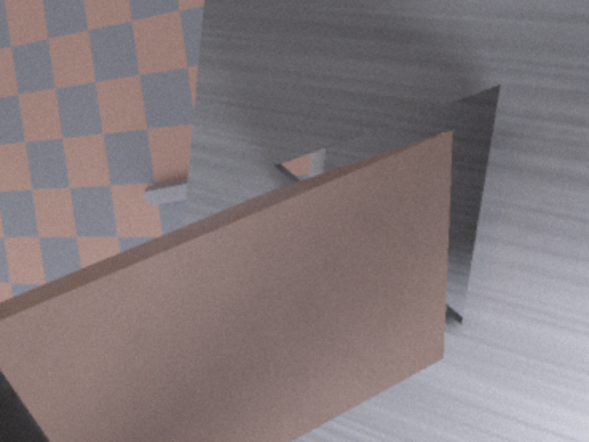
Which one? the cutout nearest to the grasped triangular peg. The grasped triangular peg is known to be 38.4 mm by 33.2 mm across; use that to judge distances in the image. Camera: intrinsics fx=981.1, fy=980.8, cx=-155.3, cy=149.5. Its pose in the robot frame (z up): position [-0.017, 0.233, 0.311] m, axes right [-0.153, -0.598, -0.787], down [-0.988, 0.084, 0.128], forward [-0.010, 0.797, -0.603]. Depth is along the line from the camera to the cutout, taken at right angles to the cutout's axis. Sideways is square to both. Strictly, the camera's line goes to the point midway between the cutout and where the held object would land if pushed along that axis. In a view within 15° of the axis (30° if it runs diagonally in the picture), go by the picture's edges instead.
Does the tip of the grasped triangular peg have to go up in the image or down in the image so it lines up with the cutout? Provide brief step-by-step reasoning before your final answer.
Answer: Tip at (381, 227), cutout at (404, 192)
Gap along the axis ≈ 6.6 mm
Pushed straight in, it lands at (399, 220)
Its miss has a component of 24.6 px down in the image
Scale that way ≈ 6.31 px/mm
Offset = 24.6 / 6.31 = 3.9 mm
Final answer: up
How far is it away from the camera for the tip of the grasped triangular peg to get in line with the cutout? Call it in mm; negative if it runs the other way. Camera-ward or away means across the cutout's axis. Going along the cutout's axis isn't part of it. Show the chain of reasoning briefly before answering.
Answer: Tip at (381, 227), cutout at (404, 192)
Gap along the axis ≈ 6.6 mm
Pushed straight in, it lands at (399, 220)
Its miss has a component of 17.0 px away from the camera
Scale that way ≈ 6.15 px/mm
Offset = 17.0 / 6.15 = 2.8 mm
Final answer: -2.8
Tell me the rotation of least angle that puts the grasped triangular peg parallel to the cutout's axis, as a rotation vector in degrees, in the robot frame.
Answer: [15, 8, 0]
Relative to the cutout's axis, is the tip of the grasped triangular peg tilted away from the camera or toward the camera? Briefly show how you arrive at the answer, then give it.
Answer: If it were straight, the grasped triangular peg would be seen about 26° from end-on
It's seen about 44° from end-on
Its rear end leans 44 - 26 = 18° away from the camera, so its tip points toward the camera
Final answer: toward
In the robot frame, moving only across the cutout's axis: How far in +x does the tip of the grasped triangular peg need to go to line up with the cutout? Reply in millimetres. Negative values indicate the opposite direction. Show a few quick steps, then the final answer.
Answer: Move down in the image ≈ -3.9 mm, along [-0.95, -0.32, 0.00]
Move away from the camera ≈ -2.8 mm, along [-0.32, 0.95, 0.00]
x: -3.9 × -0.95 + -2.8 × -0.32 = 4.6 mm
Final answer: 4.6
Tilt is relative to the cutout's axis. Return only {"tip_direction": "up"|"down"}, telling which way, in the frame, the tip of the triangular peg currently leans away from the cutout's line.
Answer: {"tip_direction": "up"}
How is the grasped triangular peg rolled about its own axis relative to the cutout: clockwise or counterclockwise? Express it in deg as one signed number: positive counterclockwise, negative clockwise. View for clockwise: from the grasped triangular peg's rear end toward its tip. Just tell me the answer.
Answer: 0
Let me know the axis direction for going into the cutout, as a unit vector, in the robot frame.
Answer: [0.00, 0.00, -1.00]
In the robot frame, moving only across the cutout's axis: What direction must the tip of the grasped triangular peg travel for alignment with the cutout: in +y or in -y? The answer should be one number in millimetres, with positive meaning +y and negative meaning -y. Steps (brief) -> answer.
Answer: Move down in the image ≈ -3.9 mm, along [-0.95, -0.32, 0.00]
Move away from the camera ≈ -2.8 mm, along [-0.32, 0.95, 0.00]
y: -3.9 × -0.32 + -2.8 × 0.95 = -1.4 mm
Final answer: -1.4
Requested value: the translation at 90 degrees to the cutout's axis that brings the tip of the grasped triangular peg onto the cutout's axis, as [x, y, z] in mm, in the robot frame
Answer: [4.6, -1.4, 0.0]
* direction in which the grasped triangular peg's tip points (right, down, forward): [0.89, -0.29, 0.37]
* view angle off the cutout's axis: 25 degrees
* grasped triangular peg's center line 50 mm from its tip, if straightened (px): (205, 294)
